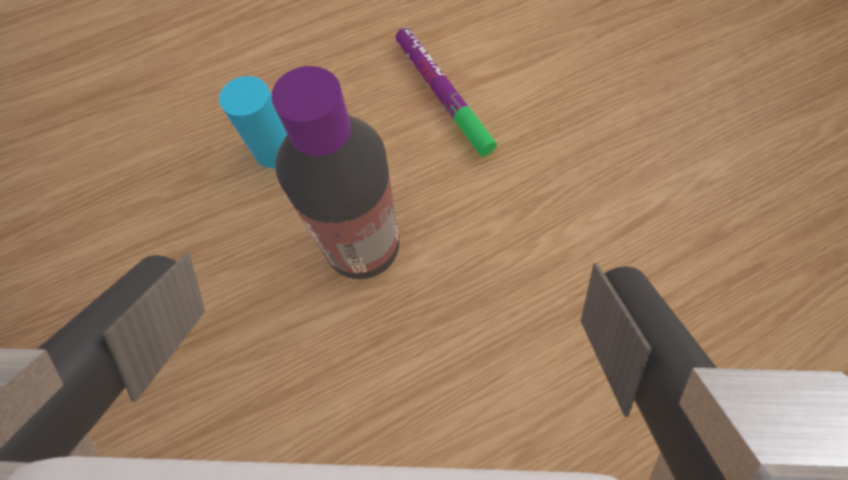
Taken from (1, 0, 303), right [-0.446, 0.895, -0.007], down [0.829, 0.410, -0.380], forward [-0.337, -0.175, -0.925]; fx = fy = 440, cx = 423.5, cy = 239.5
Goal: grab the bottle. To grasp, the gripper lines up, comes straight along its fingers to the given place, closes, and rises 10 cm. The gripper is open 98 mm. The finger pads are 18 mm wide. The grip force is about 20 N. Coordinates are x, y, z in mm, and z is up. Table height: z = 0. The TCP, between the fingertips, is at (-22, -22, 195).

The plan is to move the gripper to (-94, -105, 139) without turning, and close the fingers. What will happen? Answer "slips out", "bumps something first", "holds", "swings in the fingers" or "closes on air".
holds
